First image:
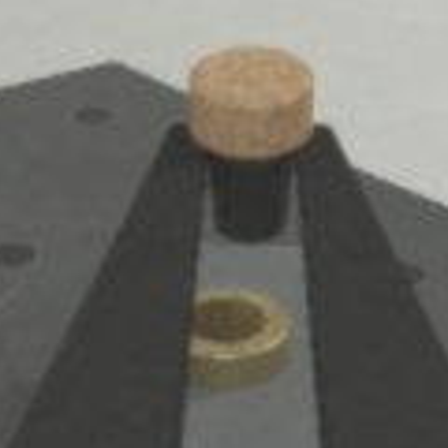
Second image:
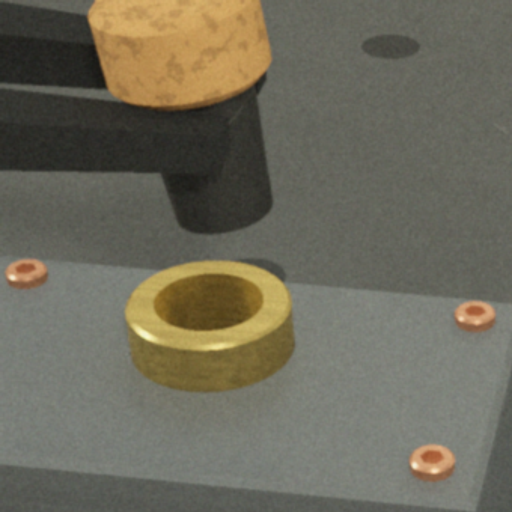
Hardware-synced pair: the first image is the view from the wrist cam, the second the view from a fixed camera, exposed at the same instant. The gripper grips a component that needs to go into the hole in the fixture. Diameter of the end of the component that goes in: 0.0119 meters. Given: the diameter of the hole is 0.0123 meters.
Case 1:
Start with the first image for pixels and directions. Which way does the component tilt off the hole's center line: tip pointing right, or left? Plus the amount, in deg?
left, 0.2°
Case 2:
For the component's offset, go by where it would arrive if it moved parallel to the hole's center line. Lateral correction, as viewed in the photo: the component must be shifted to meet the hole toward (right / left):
Left
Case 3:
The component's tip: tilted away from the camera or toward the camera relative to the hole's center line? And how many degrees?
away, 8.0°
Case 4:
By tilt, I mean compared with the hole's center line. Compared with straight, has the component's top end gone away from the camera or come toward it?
Toward
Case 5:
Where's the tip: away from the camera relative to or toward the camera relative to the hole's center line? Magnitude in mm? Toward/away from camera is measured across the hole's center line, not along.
away, 3.8 mm
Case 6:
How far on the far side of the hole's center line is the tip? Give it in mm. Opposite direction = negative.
3.8
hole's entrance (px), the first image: (225, 319)
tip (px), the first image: (250, 222)
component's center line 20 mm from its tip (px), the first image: (251, 99)
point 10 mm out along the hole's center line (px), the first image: (224, 260)
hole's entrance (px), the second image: (208, 301)
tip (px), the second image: (225, 210)
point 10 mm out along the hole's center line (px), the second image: (200, 224)
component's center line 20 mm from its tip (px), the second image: (181, 34)
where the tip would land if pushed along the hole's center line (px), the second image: (235, 321)
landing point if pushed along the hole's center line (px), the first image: (250, 305)
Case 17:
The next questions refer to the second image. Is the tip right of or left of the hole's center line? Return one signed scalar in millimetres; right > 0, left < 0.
2.7
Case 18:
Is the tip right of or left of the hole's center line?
right
